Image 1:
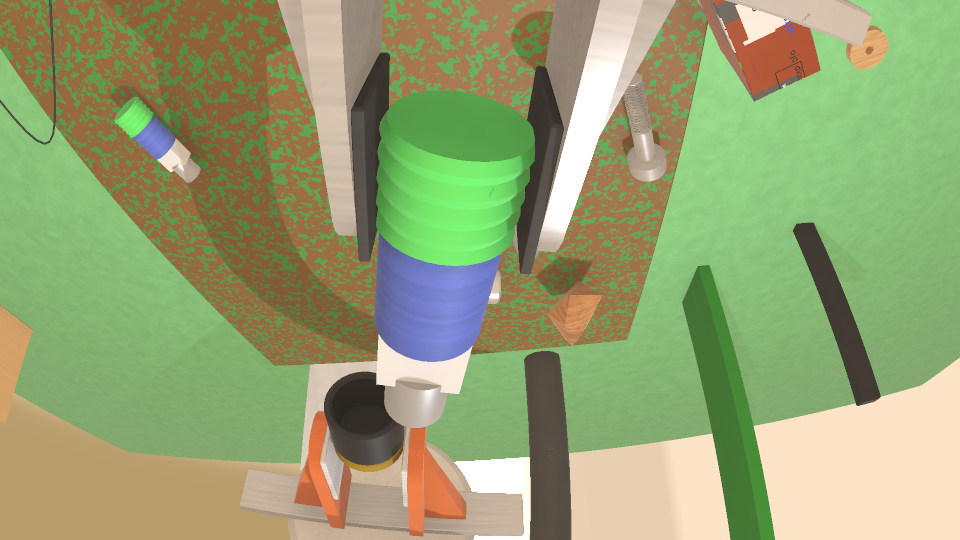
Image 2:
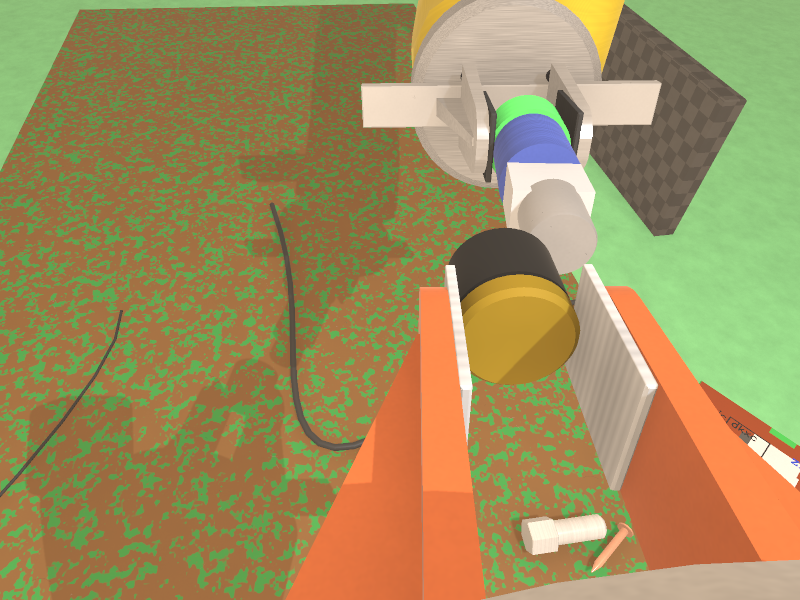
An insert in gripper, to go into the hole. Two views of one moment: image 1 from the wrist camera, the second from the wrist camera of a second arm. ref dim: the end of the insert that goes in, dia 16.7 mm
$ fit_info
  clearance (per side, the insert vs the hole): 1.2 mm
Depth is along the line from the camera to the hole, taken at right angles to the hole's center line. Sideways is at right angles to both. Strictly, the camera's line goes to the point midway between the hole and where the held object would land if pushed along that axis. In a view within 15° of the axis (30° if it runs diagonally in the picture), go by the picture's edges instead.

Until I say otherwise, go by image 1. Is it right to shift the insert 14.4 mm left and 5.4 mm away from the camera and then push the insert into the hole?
Not yet. Tilt the insert's rear end 4° left, pivoting on its tip. Then make that move, and push it straight in.
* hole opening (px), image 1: (363, 403)
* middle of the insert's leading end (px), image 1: (414, 403)
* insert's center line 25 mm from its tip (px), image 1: (422, 348)
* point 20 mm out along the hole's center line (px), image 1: (357, 363)
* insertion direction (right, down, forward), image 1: [-0.10, 0.72, 0.69]
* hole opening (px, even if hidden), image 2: (498, 274)
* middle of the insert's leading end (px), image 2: (560, 245)
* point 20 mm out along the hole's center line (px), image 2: (487, 232)
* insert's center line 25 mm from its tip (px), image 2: (546, 200)
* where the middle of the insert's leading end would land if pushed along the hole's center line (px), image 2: (569, 262)
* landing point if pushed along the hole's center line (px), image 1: (414, 416)

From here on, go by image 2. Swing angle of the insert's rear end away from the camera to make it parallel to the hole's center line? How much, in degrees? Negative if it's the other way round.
-2

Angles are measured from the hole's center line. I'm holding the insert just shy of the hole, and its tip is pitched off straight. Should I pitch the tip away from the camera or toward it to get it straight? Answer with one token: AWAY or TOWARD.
AWAY
